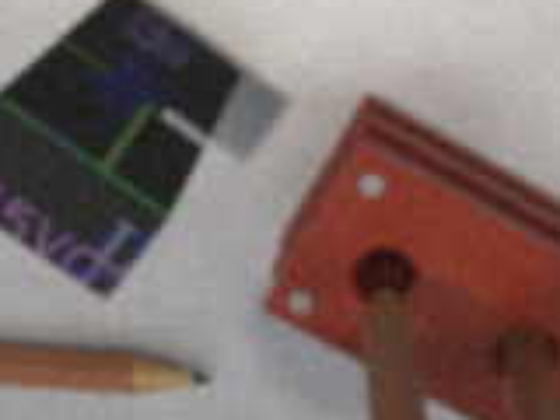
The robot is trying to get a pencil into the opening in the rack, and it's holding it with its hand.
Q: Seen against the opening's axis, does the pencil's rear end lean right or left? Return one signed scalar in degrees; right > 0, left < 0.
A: 4

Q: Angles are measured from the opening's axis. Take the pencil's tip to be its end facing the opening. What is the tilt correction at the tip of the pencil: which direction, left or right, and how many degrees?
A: Right, 4°
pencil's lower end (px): (383, 286)
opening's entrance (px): (384, 278)
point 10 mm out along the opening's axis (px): (383, 300)
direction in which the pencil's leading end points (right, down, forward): [-0.10, -0.30, 0.95]
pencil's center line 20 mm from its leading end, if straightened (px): (381, 331)
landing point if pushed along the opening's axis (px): (384, 278)
